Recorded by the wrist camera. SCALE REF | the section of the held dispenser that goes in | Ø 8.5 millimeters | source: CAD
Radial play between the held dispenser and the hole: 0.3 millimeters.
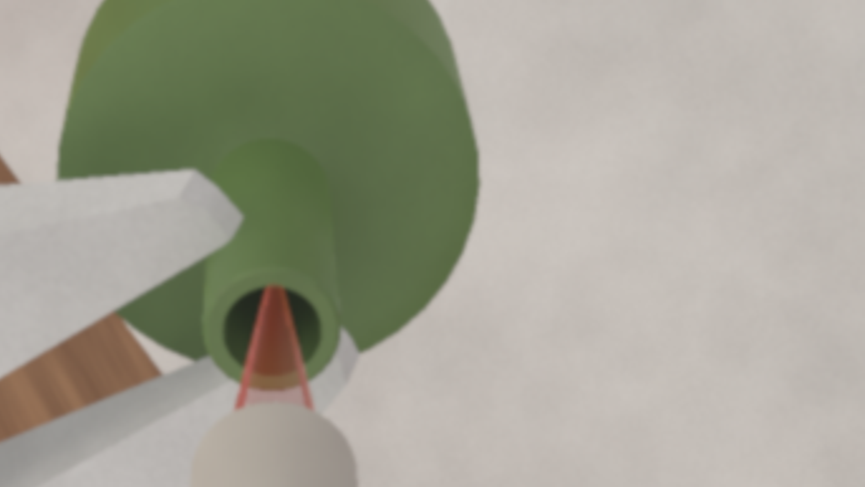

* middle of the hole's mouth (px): [272, 331]
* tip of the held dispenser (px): [274, 292]
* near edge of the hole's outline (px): [271, 286]
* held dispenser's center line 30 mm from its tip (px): [274, 451]
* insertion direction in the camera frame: [-0.03, -0.42, 0.91]
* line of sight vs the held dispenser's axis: 25°
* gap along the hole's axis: 3 mm
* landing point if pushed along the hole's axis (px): [274, 279]
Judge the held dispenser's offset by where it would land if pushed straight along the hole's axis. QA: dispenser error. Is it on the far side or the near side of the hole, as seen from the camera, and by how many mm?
Near side, 5 mm
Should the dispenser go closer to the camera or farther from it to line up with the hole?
Farther
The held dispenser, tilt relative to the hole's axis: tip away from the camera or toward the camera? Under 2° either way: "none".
none
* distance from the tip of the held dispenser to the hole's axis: 5 mm
